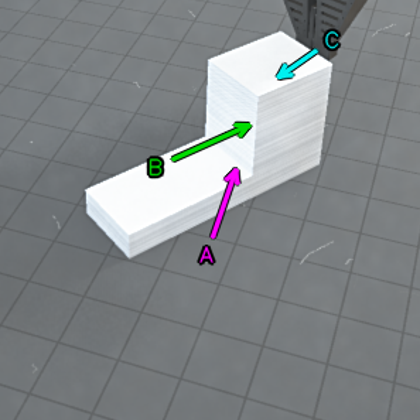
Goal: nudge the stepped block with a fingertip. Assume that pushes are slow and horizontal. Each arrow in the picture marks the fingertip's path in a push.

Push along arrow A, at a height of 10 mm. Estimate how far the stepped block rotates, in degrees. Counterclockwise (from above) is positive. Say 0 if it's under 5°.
-16
